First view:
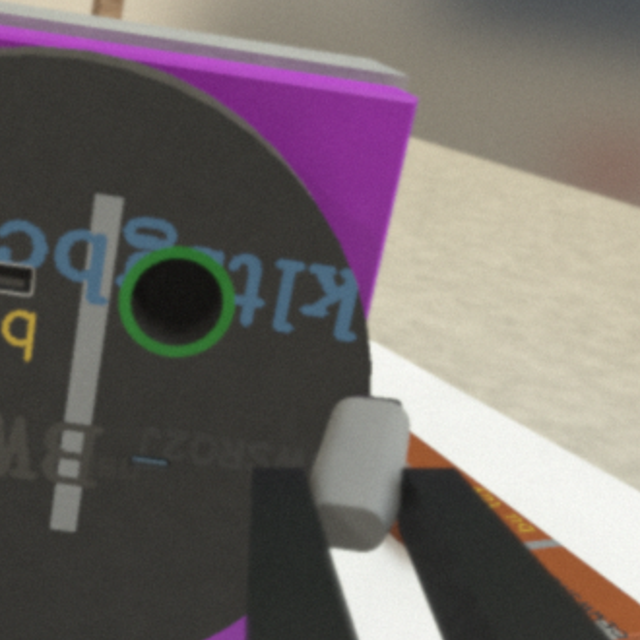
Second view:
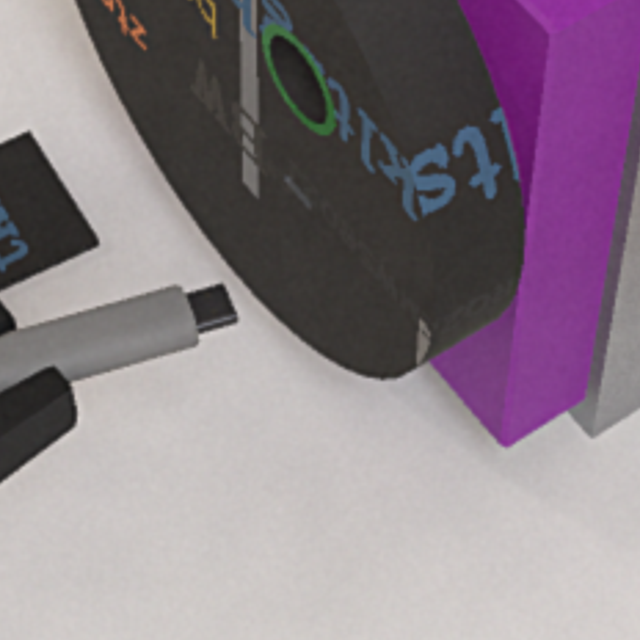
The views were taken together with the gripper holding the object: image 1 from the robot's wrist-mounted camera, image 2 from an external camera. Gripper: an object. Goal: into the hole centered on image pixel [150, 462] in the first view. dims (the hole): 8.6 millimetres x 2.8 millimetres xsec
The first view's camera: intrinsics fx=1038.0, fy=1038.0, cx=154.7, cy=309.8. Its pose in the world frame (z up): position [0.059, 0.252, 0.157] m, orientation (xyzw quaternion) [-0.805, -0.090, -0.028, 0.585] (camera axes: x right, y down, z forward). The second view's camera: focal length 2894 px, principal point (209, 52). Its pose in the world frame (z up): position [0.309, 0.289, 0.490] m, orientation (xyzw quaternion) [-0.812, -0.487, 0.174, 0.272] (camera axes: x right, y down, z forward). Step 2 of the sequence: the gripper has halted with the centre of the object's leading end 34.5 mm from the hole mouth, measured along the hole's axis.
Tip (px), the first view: (375, 403)
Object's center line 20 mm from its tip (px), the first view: (362, 455)
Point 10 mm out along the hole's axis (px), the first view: (149, 487)
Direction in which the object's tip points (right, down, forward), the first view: [0.28, -0.27, 0.92]
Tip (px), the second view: (231, 302)
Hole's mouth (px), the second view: (297, 190)
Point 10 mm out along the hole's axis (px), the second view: (251, 217)
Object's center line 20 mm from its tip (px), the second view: (111, 336)
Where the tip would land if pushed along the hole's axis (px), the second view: (404, 201)
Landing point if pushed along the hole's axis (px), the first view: (337, 328)

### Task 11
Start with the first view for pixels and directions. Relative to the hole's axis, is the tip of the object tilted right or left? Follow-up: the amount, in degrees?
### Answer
15.6 degrees right

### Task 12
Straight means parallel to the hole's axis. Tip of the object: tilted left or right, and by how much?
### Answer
Right by 15.6°

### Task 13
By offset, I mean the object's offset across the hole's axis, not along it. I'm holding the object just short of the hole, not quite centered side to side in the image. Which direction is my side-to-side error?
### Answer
Rightward.

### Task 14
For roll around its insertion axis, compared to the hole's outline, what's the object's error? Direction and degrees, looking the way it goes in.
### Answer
Counterclockwise 8.7°

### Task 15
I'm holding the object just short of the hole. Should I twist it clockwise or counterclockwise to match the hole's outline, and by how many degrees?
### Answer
Clockwise, 8.7 degrees.

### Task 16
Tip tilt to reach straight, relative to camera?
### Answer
5.4° toward the camera.

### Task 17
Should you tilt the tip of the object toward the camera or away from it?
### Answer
toward

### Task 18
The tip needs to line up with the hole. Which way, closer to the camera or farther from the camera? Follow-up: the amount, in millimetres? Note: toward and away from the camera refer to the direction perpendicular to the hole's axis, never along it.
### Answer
20 mm farther

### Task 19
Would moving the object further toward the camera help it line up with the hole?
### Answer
No

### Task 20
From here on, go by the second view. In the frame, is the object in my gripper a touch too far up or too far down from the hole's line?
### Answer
down

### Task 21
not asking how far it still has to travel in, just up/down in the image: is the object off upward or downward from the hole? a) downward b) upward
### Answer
a
